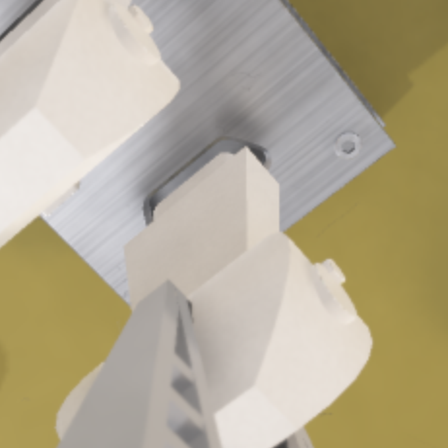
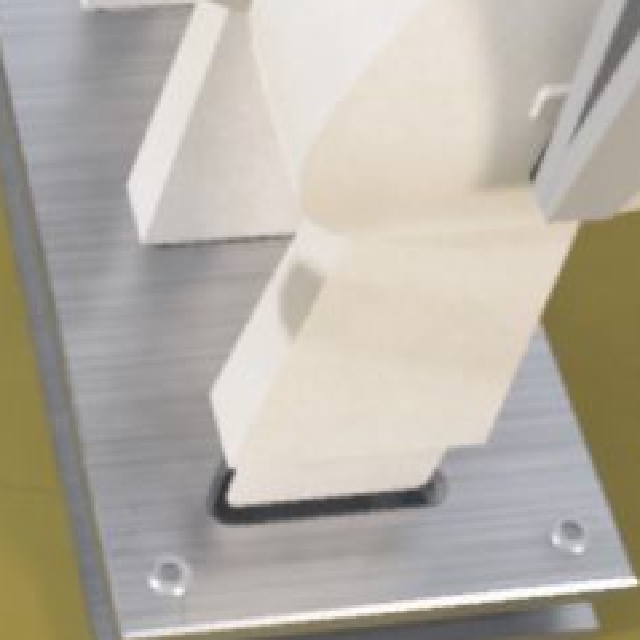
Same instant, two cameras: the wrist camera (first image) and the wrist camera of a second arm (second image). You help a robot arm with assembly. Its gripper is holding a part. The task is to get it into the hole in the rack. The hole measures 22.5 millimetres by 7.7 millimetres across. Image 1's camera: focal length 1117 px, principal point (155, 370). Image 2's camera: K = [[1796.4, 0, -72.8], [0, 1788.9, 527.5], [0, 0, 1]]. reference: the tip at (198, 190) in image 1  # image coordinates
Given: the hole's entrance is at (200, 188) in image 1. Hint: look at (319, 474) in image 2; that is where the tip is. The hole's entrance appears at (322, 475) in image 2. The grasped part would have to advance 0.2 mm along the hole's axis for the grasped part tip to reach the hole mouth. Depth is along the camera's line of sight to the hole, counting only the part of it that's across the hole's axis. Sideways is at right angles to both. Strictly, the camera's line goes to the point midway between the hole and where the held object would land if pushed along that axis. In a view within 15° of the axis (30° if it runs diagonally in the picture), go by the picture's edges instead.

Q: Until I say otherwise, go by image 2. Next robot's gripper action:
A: It's lined up and straight, so push it straight in.
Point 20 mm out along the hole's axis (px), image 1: (203, 241)
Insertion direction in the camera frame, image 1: [0.01, -0.52, 0.86]
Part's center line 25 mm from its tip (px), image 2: (391, 327)
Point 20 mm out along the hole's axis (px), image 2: (378, 361)
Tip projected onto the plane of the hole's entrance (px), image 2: (319, 475)
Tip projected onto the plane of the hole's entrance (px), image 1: (198, 189)
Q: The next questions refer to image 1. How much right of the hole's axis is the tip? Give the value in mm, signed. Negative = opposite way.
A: -0.3
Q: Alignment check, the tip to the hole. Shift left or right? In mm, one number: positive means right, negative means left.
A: 0.3
